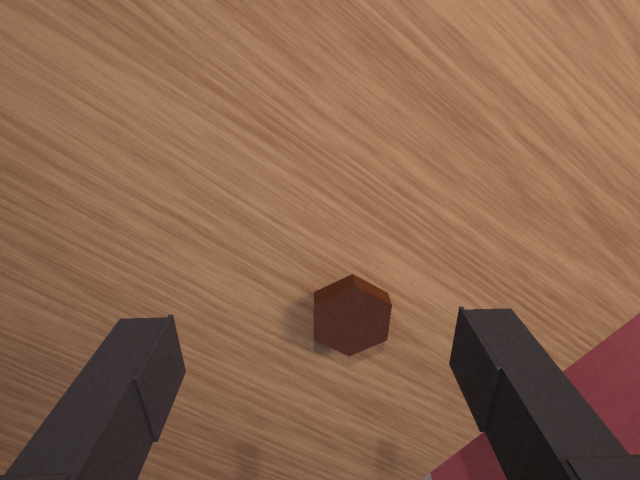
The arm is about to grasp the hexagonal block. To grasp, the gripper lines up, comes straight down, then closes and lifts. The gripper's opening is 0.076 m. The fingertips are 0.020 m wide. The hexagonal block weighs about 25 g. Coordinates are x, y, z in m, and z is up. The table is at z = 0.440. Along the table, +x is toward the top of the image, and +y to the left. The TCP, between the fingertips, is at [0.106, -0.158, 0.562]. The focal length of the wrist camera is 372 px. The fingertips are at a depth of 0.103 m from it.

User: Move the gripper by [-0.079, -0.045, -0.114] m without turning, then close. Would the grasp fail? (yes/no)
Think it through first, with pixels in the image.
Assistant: Open fingertips: [326, 316] and [443, 313]
Their height above the table: 0.008 m
Way in: a finger hits the hexagonal block at [325, 335].
Answer: yes

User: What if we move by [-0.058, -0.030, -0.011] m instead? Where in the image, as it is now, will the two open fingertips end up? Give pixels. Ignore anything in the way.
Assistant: [296, 442] and [498, 436]

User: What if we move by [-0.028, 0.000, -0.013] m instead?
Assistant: [205, 382] and [427, 376]
